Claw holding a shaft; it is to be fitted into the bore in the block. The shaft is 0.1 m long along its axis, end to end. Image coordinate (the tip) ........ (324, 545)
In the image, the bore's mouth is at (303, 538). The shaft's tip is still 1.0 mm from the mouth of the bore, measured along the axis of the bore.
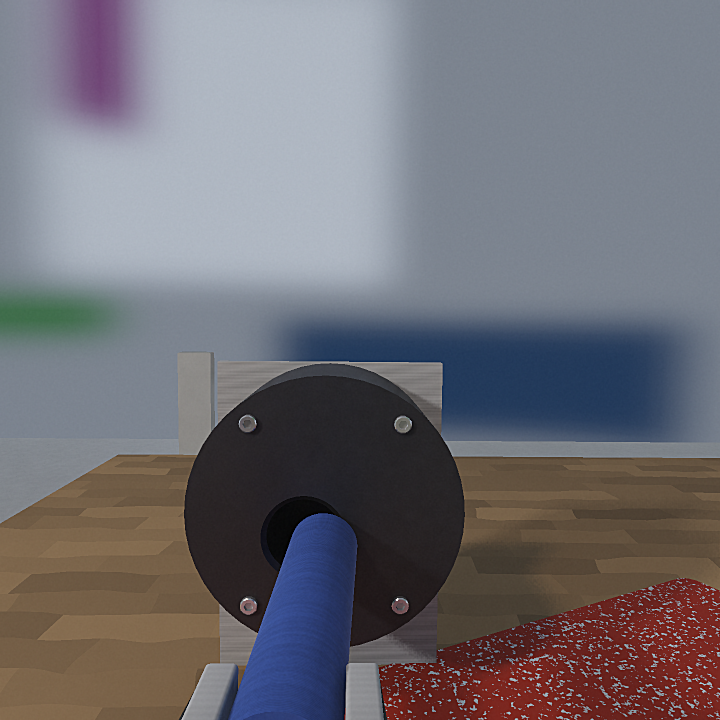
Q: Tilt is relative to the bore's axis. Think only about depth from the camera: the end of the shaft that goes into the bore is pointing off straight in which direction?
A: Toward the camera
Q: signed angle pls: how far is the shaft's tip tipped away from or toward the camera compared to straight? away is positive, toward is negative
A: -2.7°
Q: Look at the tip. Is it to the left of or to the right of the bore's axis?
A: right
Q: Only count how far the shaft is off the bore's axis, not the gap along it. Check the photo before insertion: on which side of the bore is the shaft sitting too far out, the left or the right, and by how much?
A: The right, 8.0 mm
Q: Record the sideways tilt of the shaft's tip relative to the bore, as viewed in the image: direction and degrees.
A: Right, 2.7°
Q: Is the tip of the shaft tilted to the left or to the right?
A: The tip is tilted to the right.
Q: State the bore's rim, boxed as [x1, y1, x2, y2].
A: [266, 501, 341, 574]
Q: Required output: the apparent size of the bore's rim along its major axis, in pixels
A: 76
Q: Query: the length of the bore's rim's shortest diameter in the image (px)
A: 73
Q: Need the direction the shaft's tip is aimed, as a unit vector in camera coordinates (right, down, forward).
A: [0.03, -0.11, 0.99]
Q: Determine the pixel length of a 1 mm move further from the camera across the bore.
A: 2.6
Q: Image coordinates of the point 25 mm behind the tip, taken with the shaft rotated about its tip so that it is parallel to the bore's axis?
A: (320, 576)
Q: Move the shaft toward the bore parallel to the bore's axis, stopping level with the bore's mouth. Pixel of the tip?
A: (324, 544)
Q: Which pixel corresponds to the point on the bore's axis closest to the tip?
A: (303, 539)
